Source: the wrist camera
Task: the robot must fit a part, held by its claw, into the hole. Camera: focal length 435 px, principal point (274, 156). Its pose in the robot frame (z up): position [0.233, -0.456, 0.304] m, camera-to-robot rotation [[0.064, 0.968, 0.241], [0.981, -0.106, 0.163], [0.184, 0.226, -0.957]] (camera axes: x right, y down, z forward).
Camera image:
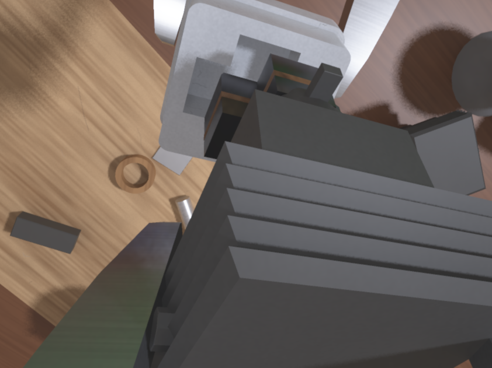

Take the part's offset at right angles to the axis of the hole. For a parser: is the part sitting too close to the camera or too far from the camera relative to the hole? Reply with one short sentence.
It is too close to the camera.
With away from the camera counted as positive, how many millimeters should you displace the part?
1 mm
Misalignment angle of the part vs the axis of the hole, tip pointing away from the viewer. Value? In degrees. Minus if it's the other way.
-13
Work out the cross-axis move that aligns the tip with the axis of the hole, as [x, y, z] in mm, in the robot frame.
[1.5, -5.0, -1.1]
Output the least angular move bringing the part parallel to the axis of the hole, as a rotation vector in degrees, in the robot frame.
[1, -13, -2]
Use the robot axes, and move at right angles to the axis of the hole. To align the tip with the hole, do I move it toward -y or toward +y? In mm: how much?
5 mm -y
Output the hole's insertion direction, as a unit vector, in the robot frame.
[-0.33, 0.11, -0.94]
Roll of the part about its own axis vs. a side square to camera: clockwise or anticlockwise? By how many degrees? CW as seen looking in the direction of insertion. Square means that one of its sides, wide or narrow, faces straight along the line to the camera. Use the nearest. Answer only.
29° clockwise
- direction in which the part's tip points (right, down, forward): [-0.10, -0.71, 0.70]
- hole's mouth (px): (251, 102)
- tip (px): (271, 108)
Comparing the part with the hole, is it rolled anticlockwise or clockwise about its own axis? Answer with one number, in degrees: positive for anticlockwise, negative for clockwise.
-3
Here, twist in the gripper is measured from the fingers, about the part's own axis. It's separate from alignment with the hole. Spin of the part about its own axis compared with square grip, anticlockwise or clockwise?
clockwise
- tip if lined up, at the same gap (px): (252, 115)
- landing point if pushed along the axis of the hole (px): (269, 95)
